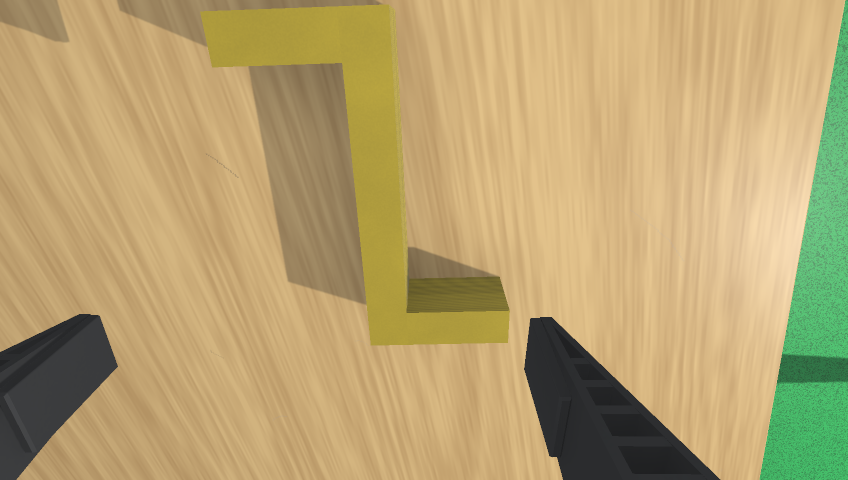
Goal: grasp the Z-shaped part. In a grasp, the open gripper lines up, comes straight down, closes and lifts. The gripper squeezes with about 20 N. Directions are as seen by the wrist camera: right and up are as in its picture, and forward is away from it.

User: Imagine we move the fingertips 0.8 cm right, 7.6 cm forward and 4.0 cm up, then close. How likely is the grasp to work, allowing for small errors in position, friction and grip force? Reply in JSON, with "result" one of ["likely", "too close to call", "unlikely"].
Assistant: {"result": "unlikely"}

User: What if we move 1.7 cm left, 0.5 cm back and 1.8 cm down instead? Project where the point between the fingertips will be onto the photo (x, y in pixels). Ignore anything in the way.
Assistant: (242, 423)

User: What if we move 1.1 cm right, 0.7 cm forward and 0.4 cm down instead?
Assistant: (365, 350)

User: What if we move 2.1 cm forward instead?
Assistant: (334, 325)

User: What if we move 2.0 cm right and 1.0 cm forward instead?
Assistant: (401, 333)

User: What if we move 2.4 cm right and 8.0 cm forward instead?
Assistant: (418, 298)

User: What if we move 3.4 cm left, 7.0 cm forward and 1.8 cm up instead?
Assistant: (276, 258)

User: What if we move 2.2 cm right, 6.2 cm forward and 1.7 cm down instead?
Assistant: (414, 348)

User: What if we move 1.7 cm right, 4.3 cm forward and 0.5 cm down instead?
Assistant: (397, 327)
